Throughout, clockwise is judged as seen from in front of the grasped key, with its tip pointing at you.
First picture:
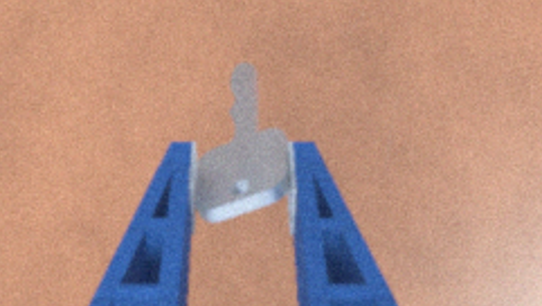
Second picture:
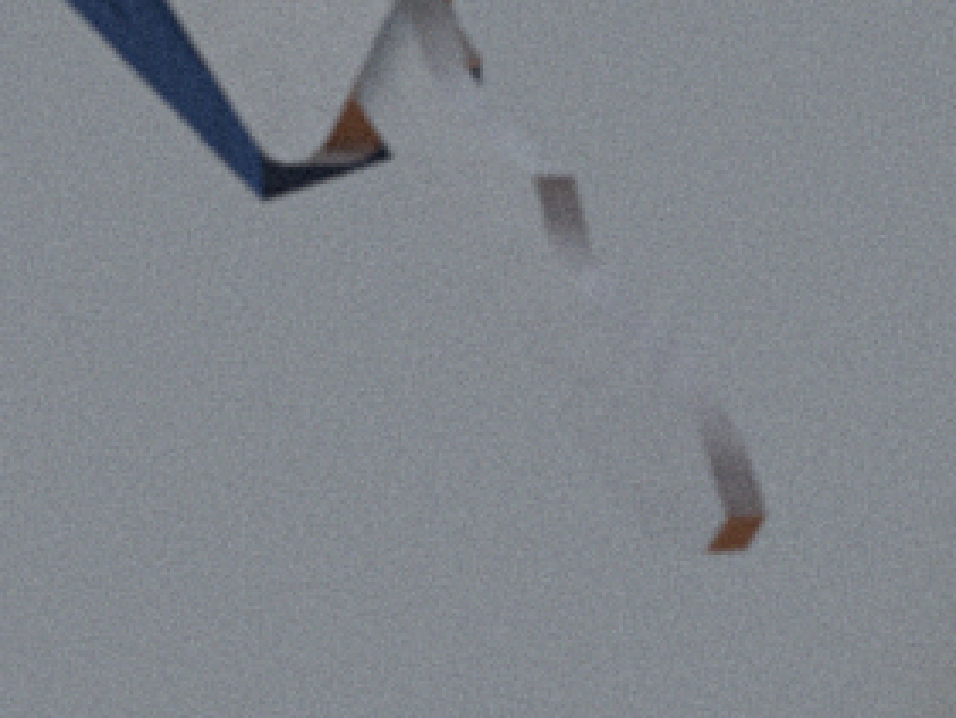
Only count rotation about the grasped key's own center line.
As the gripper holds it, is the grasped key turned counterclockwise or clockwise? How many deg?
clockwise, 24 degrees
